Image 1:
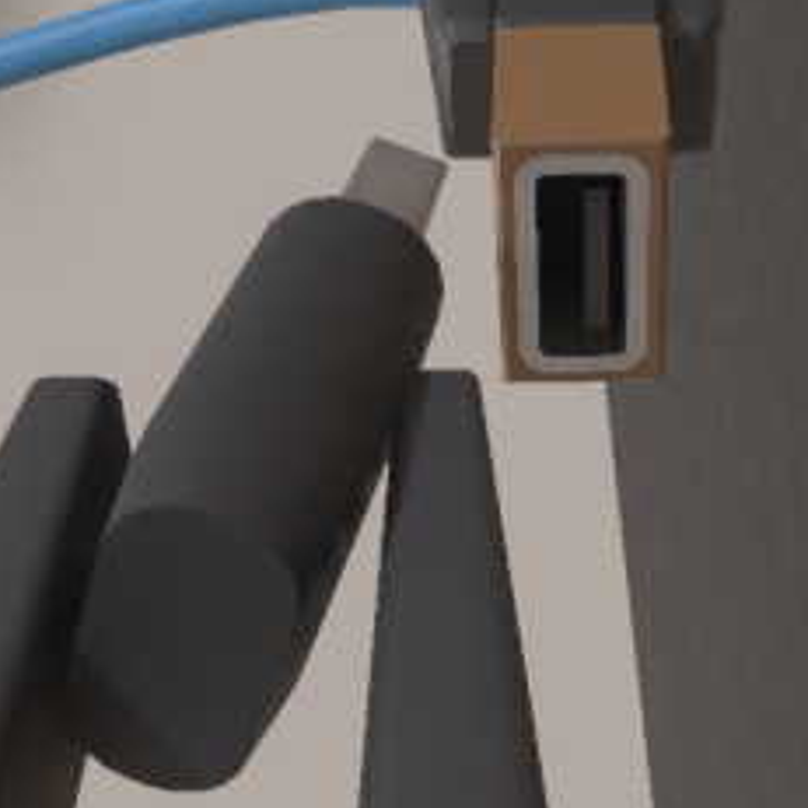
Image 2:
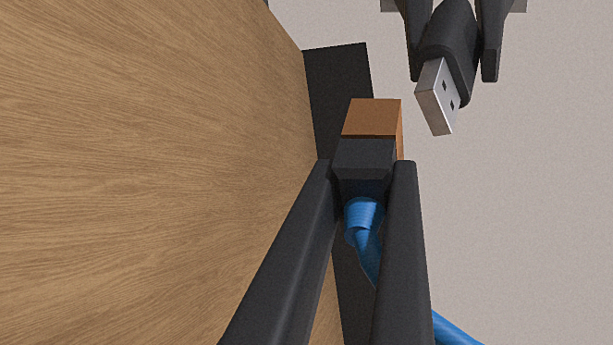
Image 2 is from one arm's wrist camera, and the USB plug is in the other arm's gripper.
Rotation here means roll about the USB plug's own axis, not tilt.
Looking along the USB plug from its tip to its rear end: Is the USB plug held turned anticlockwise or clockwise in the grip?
Anticlockwise
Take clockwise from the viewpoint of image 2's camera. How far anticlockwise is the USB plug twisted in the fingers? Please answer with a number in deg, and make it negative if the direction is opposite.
20
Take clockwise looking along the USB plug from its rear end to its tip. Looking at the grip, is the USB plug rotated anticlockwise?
No
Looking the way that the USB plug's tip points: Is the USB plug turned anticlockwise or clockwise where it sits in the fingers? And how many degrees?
Clockwise, 20 degrees
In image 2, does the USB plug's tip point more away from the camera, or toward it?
Toward
